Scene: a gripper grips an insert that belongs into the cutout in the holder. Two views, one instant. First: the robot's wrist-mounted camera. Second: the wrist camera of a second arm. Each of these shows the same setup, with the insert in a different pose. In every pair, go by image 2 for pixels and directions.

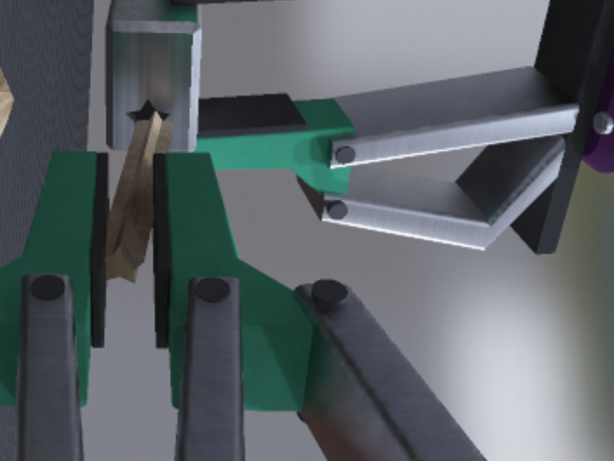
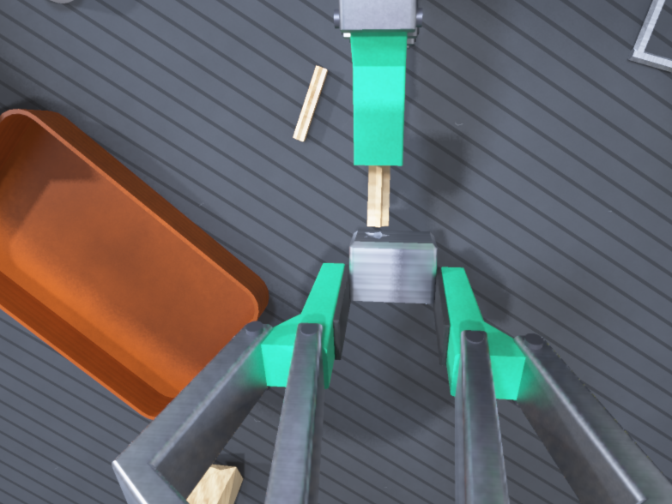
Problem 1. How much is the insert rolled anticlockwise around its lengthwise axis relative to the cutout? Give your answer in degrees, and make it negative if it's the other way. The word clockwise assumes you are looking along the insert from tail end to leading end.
0
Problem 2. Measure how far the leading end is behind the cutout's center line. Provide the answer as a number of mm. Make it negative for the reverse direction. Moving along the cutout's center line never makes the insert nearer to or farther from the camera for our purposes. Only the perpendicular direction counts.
-2
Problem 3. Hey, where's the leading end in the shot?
[377, 225]
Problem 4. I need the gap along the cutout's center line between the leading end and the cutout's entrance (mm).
4 mm

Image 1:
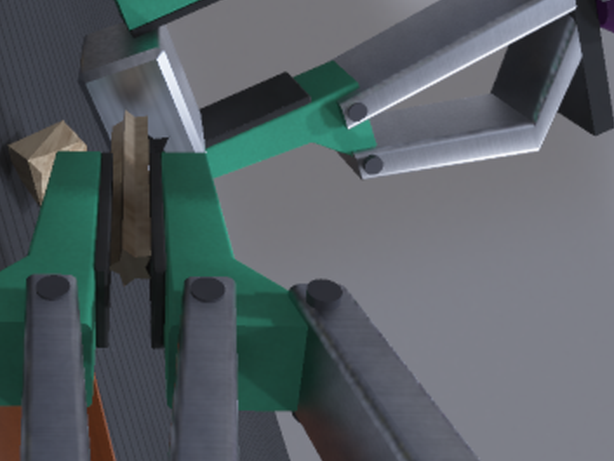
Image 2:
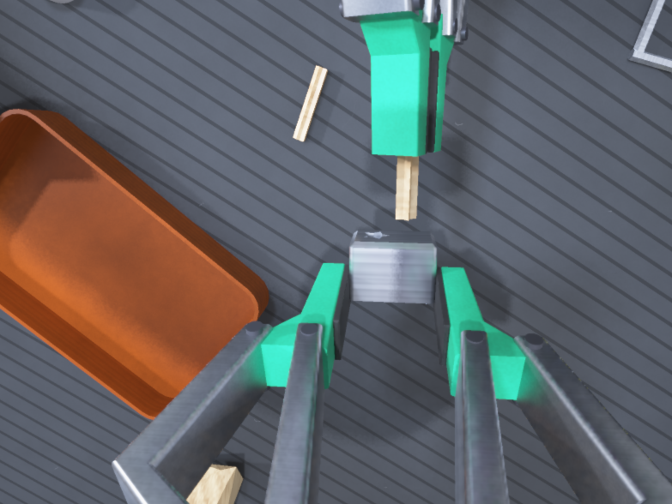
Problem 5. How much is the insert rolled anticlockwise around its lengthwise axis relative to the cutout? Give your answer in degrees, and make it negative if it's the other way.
-2
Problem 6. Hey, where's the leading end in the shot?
[404, 218]
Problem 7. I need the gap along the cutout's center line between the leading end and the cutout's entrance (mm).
6 mm

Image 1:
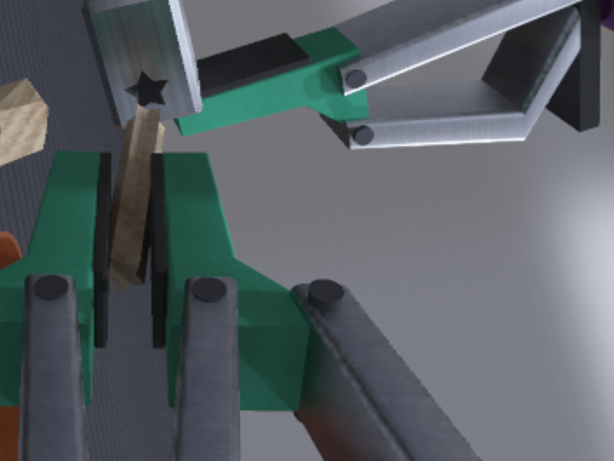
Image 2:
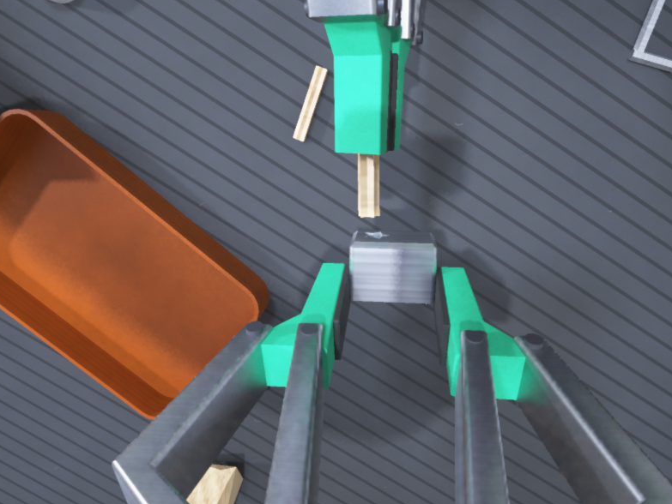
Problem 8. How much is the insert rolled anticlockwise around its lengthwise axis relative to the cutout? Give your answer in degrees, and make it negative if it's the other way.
14
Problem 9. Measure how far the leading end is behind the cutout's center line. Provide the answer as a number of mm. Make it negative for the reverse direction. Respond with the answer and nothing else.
1
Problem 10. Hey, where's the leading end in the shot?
[368, 216]
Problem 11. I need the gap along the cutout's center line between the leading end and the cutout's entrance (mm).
7 mm

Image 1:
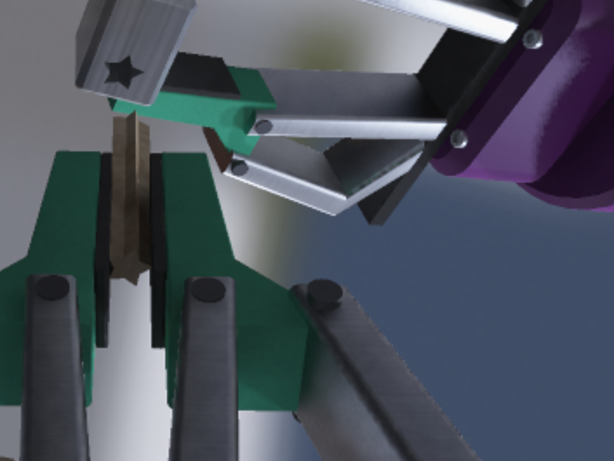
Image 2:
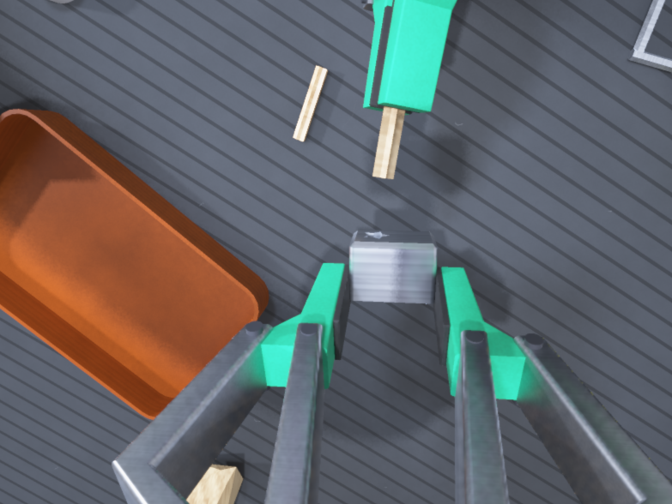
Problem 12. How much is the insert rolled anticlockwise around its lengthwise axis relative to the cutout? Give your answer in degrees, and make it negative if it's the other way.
2
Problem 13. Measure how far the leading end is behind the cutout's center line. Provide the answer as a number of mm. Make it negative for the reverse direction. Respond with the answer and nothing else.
0
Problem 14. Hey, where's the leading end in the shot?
[381, 177]
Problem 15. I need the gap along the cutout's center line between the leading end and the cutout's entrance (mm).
20 mm

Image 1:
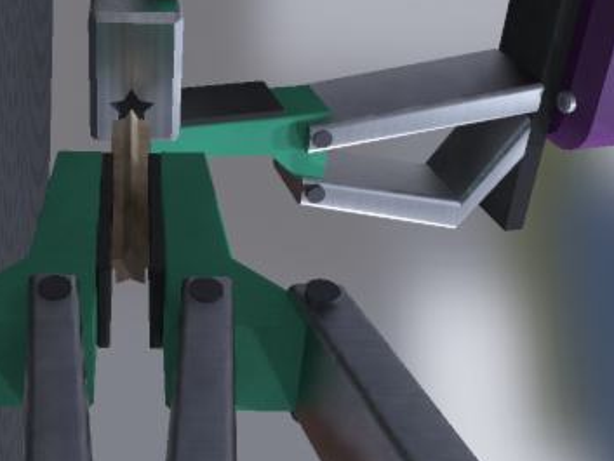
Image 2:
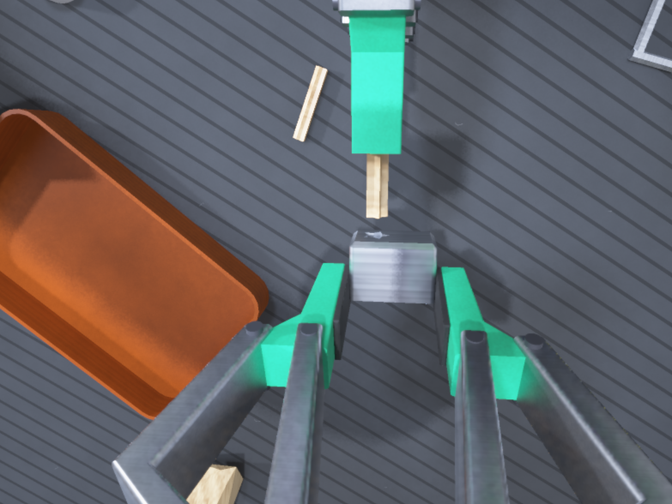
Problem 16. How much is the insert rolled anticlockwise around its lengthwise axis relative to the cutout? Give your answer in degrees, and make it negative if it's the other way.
0
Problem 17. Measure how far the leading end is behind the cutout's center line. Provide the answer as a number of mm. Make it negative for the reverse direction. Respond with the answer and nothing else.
0
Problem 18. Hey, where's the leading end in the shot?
[375, 216]
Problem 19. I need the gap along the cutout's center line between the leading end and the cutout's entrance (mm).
7 mm
